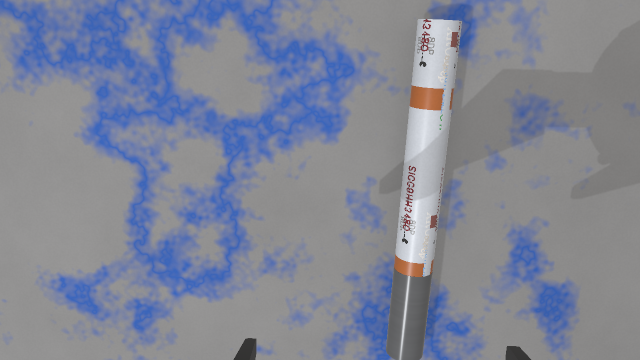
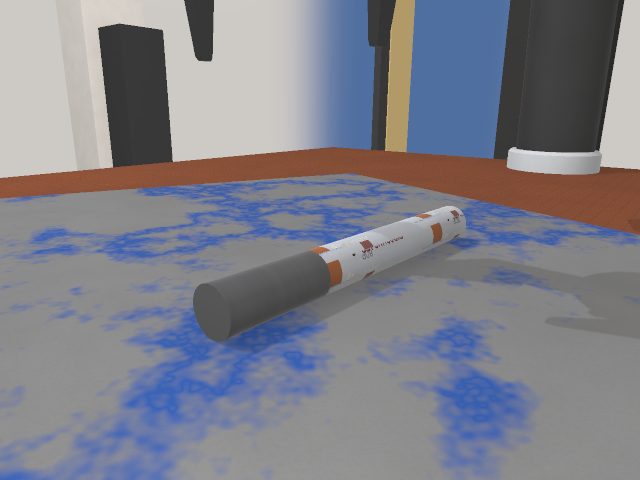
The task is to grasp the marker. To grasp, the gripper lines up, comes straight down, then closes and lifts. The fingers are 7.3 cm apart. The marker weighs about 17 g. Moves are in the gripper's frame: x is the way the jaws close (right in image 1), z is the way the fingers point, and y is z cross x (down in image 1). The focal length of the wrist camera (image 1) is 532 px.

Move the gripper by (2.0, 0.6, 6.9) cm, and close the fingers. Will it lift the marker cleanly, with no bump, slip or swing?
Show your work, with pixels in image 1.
Open fingertips: (327, 265) and (501, 269)
Their height above the table: 0.8 cm
Way in: clear.
The fingers overlap it by 0.8 cm from their tips.
Width at the pads: 1.5 cm
Once gripped, the pads press on it head-on.
Weight: about 17 g
Center of mass: (420, 201), 3.0 cm horizontally from the middle of where it's gripped
The pads can hold that.
Answer: Yes.

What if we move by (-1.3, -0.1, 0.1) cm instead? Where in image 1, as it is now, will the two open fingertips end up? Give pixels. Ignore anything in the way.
(213, 340) and (462, 347)
